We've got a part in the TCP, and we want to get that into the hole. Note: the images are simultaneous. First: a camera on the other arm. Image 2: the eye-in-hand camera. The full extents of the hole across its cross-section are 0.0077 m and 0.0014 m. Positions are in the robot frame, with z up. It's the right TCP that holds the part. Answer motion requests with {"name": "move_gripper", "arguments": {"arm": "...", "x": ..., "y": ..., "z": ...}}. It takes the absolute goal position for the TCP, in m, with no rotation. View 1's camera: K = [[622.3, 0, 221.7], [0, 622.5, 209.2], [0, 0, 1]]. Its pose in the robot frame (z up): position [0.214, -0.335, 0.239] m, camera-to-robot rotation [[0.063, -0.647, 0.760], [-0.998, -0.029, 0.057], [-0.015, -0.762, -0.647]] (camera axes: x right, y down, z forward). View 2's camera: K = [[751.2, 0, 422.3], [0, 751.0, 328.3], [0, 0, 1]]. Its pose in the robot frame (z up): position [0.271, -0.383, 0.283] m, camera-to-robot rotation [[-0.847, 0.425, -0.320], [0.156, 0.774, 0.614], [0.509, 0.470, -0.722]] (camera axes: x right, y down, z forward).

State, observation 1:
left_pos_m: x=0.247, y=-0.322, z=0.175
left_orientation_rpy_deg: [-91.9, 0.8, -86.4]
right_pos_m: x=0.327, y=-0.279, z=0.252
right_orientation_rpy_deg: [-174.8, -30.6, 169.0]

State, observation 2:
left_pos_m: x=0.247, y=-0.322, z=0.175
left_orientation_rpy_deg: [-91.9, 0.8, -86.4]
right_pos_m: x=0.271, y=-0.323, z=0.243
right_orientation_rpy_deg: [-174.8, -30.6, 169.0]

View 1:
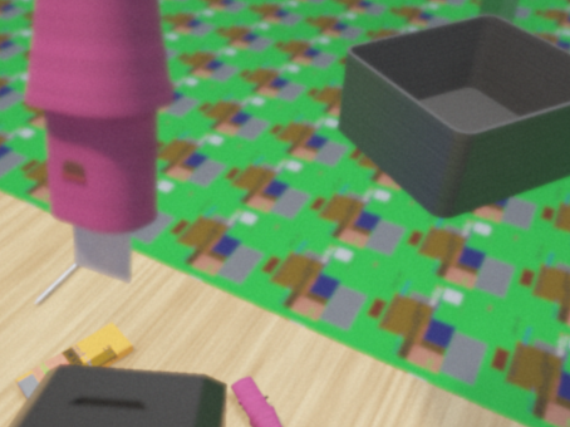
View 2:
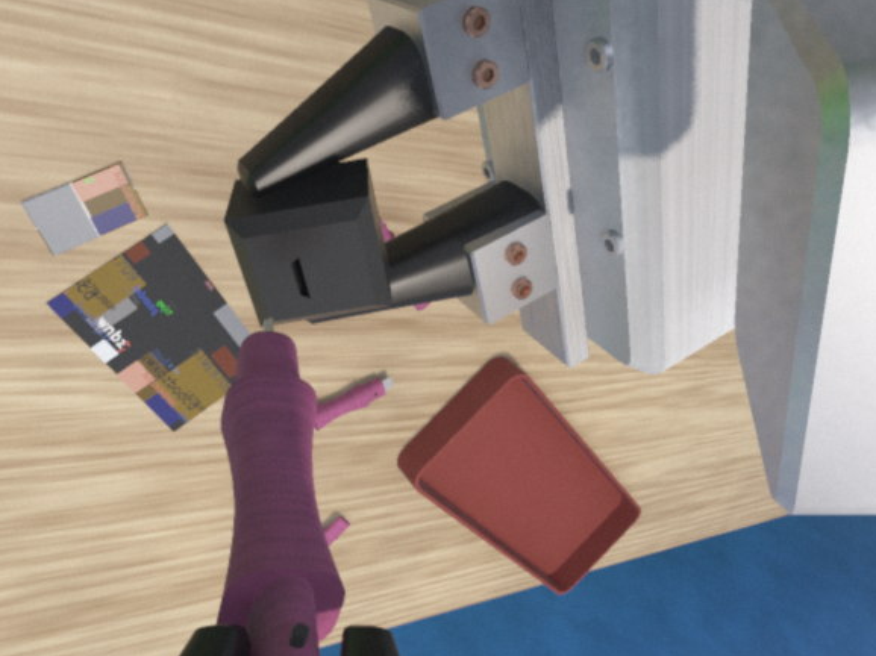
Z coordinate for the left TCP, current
0.175

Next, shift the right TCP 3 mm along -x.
{"name": "move_gripper", "arguments": {"arm": "right", "x": 0.268, "y": -0.323, "z": 0.243}}

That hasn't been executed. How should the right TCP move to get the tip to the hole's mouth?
{"name": "move_gripper", "arguments": {"arm": "right", "x": 0.262, "y": -0.324, "z": 0.235}}

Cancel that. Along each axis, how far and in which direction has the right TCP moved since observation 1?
x=-0.056, y=-0.044, z=-0.009
